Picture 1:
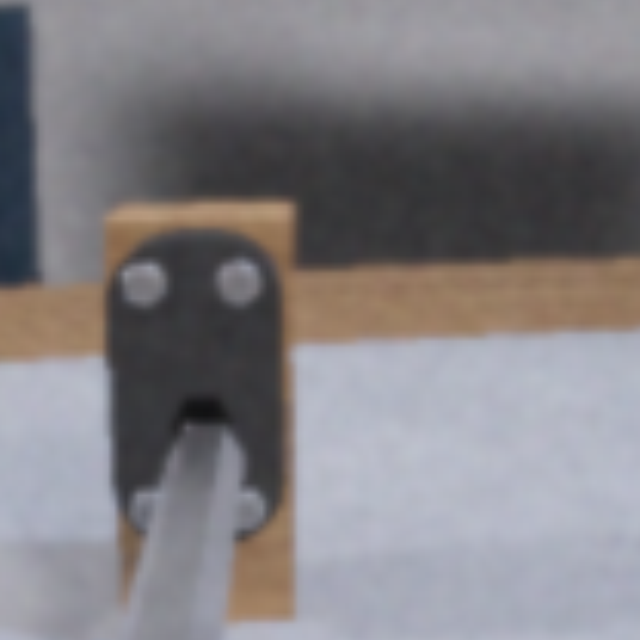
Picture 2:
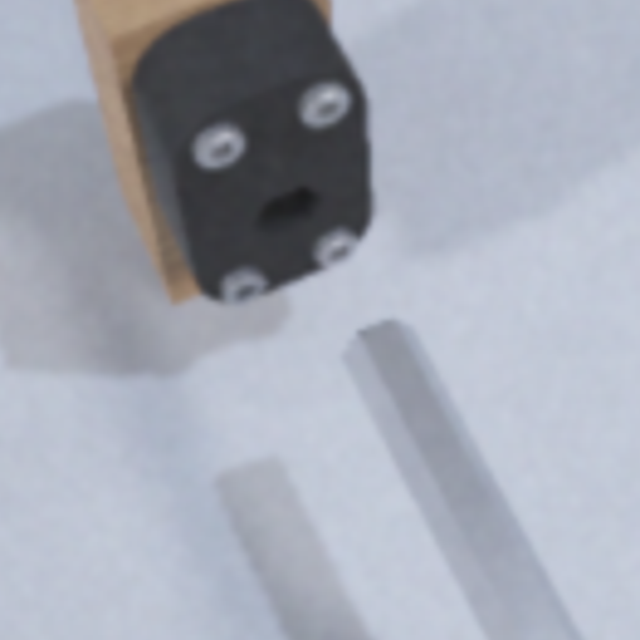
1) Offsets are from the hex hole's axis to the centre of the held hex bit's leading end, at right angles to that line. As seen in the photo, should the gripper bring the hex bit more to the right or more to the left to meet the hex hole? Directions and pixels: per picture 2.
It should bring it more to the left.
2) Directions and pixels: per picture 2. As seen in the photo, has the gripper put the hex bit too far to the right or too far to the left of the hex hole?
It has put it too far to the right.
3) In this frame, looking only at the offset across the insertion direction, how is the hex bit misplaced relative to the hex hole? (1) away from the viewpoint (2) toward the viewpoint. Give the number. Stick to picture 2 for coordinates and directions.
2
